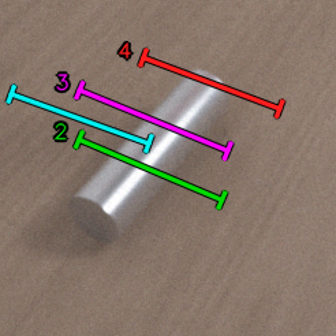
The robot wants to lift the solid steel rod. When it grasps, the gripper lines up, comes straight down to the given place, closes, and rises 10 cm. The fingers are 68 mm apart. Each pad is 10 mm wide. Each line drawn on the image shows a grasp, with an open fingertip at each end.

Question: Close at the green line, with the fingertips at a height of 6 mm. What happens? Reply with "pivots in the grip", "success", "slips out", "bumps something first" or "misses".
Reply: success
